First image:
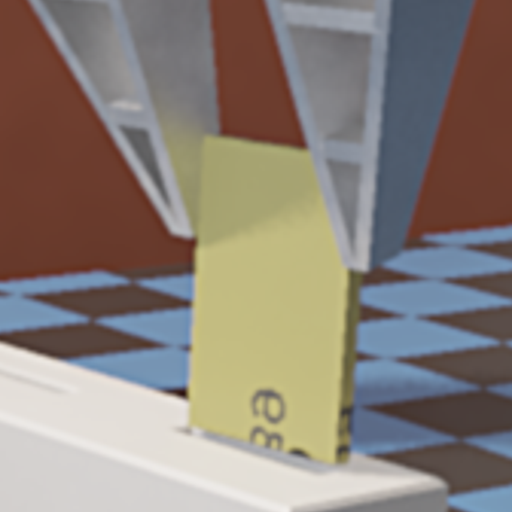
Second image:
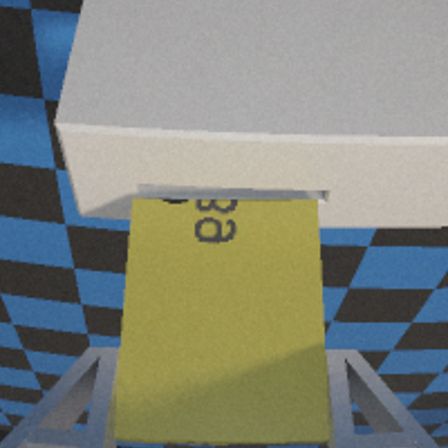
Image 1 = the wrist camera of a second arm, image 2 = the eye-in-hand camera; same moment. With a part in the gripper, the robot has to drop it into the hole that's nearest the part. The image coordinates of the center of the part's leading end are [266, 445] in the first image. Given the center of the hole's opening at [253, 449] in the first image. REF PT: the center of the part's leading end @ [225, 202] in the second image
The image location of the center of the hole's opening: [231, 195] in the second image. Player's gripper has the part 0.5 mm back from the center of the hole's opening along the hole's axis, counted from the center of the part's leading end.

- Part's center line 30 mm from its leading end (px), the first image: [283, 165]
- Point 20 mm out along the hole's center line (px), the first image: [257, 265]
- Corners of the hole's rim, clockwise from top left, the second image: [136, 185], [326, 192], [324, 202], [138, 195]
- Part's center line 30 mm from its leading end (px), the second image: [221, 427]
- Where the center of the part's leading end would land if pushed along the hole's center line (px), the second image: [225, 199]
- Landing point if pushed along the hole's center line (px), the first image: [266, 449]
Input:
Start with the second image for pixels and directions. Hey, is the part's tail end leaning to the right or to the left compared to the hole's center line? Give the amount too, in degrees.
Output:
Right, 1°
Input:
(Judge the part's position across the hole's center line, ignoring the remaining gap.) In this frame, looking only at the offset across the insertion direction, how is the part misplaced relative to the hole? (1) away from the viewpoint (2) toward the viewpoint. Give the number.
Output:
1
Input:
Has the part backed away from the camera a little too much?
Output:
Yes
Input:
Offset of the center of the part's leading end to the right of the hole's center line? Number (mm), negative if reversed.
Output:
-1
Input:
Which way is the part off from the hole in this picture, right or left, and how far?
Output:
Left, 1 mm
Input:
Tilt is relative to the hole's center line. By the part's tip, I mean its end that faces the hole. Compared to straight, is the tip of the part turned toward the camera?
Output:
Yes
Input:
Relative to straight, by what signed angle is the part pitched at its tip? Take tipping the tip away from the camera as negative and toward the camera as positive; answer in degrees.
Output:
+4°
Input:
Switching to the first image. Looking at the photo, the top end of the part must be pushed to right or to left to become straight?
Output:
left
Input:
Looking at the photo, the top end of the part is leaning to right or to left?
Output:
right
